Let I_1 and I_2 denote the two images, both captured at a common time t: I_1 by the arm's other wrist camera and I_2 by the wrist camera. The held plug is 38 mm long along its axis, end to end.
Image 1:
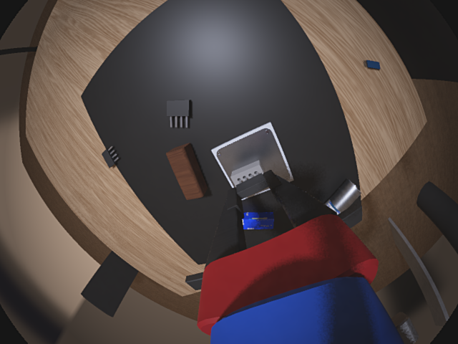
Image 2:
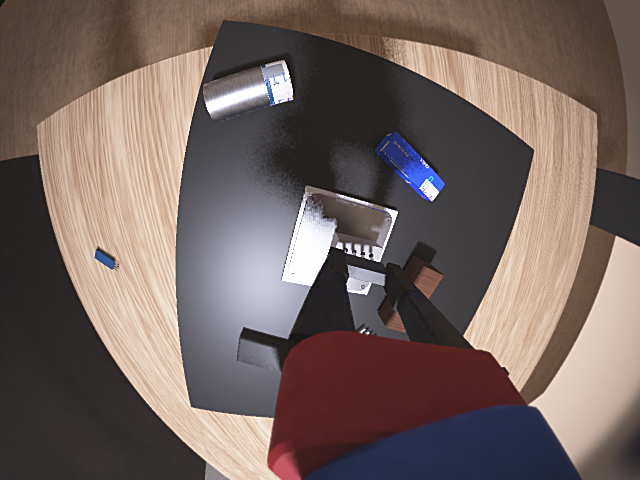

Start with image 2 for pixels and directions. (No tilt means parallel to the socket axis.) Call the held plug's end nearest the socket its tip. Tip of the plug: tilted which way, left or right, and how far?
10° to the right
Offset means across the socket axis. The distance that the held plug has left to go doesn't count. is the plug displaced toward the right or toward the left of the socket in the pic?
toward the left
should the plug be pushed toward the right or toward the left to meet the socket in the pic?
toward the right
